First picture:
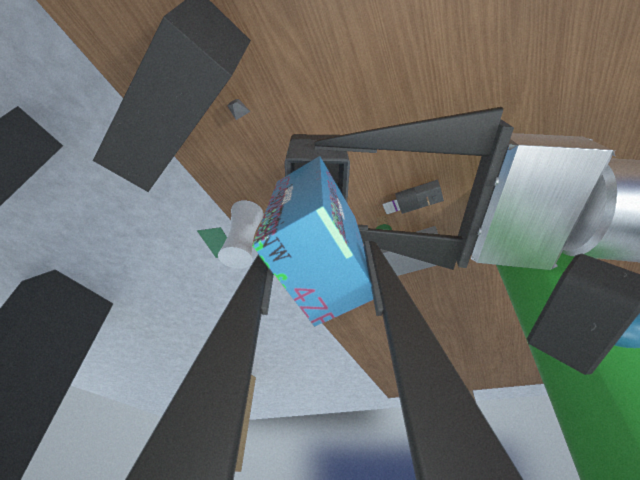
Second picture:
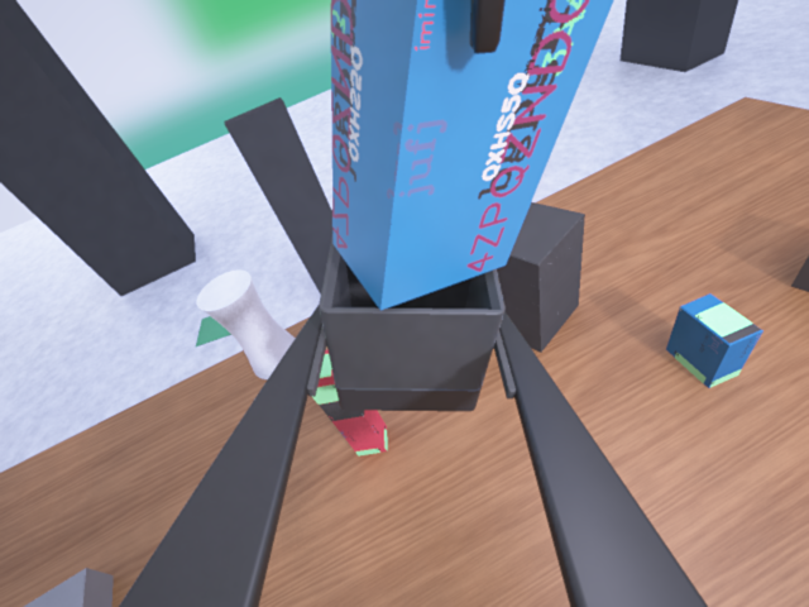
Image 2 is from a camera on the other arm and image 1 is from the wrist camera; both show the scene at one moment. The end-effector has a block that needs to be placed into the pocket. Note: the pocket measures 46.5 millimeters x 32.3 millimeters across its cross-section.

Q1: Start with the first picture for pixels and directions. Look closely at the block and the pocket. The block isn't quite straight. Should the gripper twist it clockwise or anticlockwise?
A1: clockwise
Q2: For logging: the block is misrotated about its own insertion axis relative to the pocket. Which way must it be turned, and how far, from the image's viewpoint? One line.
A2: clockwise 31 degrees
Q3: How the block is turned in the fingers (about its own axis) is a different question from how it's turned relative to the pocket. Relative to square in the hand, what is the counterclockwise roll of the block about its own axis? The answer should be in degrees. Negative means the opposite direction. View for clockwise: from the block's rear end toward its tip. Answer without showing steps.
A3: 31
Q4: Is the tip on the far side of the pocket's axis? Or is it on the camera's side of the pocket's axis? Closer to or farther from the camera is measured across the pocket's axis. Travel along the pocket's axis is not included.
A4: Camera's side
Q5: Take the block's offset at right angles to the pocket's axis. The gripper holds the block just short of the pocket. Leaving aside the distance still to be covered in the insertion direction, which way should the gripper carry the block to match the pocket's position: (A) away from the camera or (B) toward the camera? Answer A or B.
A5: A
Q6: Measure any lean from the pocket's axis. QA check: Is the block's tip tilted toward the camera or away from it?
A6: The tip is tilted 6° away from the camera.
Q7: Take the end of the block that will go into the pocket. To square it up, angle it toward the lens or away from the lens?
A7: Toward the lens
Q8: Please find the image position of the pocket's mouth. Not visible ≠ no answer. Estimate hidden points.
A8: (316, 200)
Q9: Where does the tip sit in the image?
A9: (317, 199)
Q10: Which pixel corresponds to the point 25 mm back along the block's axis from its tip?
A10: (317, 214)
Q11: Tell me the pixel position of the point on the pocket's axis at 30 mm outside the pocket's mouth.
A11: (316, 223)
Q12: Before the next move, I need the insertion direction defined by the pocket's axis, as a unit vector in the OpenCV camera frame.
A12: [0.00, -0.54, 0.84]
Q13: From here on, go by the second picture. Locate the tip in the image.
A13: (420, 254)
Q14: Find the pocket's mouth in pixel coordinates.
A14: (411, 266)
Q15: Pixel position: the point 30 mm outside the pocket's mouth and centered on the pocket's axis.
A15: (414, 178)
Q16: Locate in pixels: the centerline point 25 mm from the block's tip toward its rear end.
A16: (434, 180)
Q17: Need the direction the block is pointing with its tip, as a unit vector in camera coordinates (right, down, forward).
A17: [-0.11, 0.67, 0.74]
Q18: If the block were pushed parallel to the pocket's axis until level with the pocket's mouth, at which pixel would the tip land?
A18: (419, 266)
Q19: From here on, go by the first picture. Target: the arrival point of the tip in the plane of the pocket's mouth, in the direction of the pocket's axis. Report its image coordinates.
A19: (317, 196)
